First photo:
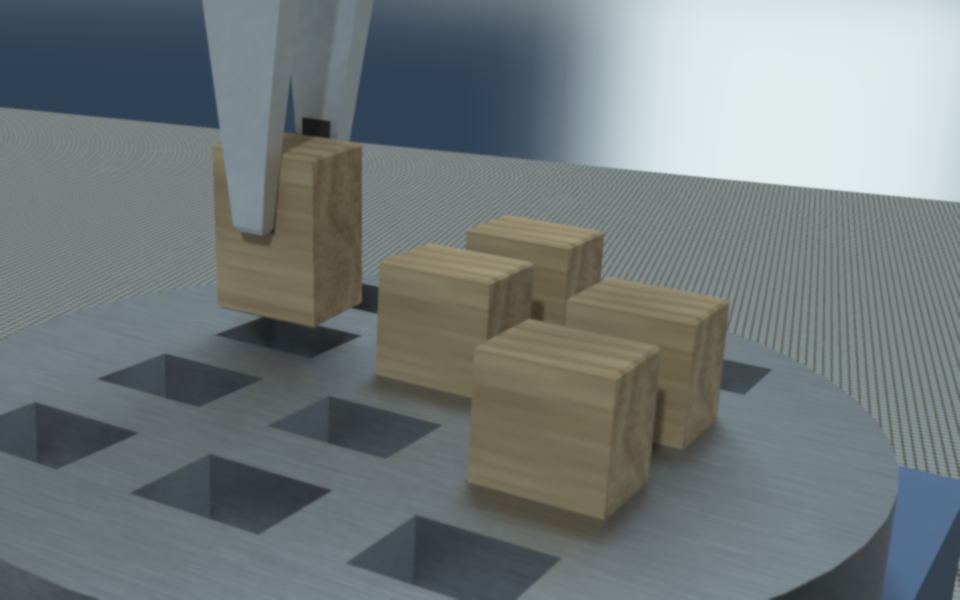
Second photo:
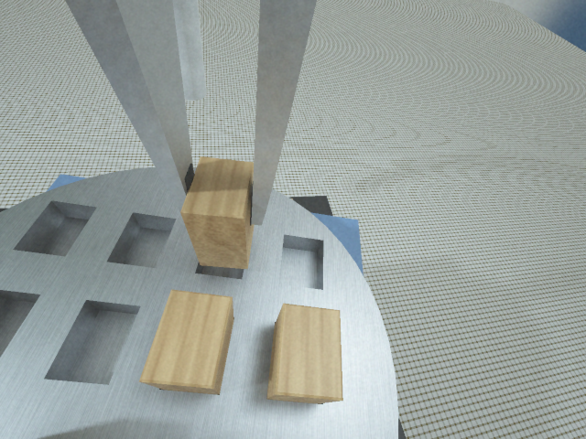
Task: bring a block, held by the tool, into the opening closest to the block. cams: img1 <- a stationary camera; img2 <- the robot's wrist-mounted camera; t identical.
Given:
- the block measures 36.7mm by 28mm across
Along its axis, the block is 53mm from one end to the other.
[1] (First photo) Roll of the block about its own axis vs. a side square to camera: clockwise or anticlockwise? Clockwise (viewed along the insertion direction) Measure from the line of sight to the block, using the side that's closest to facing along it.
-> clockwise

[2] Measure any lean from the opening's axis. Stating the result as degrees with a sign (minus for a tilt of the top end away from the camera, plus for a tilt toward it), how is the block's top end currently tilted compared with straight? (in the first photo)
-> +2°

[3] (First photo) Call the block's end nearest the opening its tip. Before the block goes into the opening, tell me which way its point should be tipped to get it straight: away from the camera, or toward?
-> Toward

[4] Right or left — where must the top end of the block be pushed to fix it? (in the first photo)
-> It must be pushed to the right.

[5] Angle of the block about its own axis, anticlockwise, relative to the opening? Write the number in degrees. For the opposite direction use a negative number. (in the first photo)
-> 2

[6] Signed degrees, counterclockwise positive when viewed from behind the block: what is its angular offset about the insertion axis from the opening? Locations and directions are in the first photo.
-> +2

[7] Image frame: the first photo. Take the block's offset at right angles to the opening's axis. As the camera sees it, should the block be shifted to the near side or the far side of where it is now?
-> the near side

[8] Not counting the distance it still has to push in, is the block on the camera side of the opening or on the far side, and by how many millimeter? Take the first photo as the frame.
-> On the far side, 3.2 mm.

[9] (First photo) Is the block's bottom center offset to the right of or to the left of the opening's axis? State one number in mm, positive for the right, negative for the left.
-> 0.4
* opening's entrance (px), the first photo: (289, 335)
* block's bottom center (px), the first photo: (290, 306)
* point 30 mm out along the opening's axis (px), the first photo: (290, 245)
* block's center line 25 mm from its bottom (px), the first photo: (289, 231)
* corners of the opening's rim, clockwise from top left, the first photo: (214, 334), (269, 314), (362, 335), (310, 358)
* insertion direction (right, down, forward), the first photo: [-0.05, 0.96, 0.28]
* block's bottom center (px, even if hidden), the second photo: (229, 241)
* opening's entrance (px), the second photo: (225, 250)
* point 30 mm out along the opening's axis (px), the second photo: (223, 224)
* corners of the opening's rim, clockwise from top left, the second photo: (210, 223), (251, 229), (242, 279), (194, 273)
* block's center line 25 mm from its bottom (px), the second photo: (226, 218)
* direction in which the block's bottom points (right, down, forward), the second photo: [-0.11, 0.58, 0.80]
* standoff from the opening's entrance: 8.9 mm
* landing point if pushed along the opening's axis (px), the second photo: (230, 248)
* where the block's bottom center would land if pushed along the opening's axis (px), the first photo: (290, 332)
